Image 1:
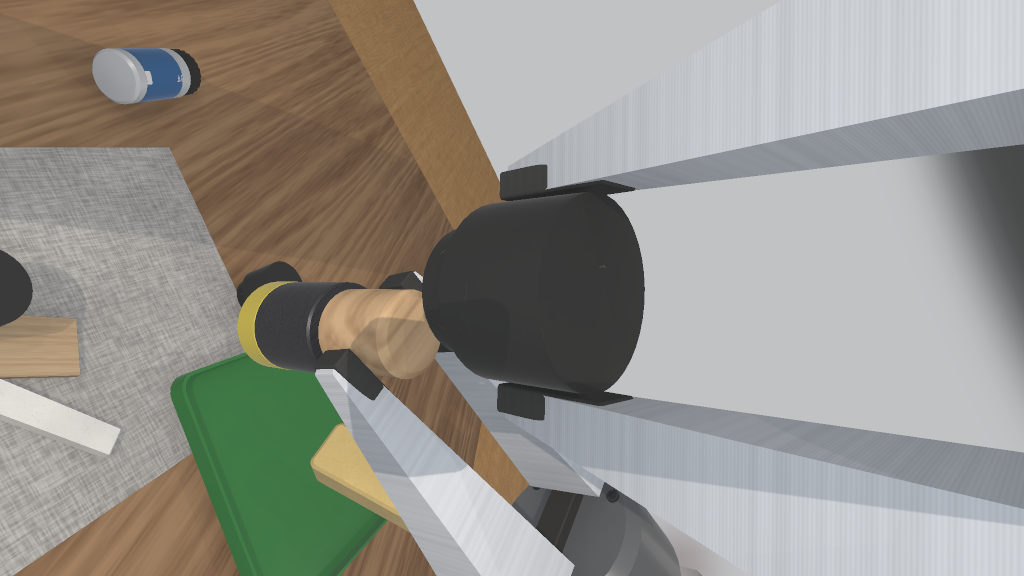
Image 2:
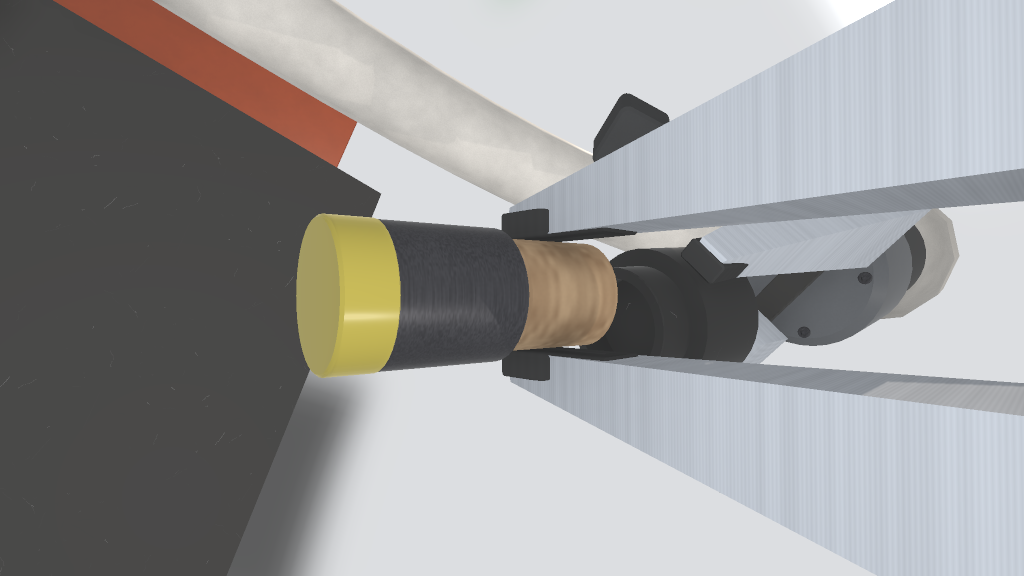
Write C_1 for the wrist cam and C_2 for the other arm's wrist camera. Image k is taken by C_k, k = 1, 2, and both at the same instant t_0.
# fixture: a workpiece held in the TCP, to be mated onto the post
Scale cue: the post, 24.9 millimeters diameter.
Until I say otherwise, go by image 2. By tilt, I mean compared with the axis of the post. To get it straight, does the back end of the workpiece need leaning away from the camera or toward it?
Toward the camera

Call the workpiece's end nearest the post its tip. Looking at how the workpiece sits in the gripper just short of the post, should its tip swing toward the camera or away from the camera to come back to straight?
Its tip should swing 3° away from the camera.

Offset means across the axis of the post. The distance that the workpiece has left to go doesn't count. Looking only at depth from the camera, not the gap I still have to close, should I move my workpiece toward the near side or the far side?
Toward the near side.

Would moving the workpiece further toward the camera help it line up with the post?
Yes

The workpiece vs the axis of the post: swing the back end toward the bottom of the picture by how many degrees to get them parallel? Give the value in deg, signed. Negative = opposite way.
4

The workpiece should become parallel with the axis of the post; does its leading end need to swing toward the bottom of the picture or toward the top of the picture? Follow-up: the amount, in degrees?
4° up

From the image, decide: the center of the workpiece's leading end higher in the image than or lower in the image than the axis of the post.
Lower

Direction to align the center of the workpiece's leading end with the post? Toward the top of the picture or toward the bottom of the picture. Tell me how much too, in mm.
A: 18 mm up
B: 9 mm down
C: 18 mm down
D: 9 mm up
D
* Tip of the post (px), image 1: (415, 334)
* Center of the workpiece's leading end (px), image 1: (470, 290)
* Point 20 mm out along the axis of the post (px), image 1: (472, 338)
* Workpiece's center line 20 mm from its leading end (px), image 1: (531, 291)
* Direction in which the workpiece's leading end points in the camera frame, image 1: [-0.77, -0.01, 0.64]
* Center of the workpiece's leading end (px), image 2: (615, 326)
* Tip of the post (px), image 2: (586, 294)
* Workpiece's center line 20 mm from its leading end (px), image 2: (659, 318)
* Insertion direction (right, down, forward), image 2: [-0.82, 0.00, -0.57]
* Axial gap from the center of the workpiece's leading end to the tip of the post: 18 mm
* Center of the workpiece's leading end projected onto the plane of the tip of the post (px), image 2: (565, 328)
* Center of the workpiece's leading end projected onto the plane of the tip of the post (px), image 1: (418, 290)
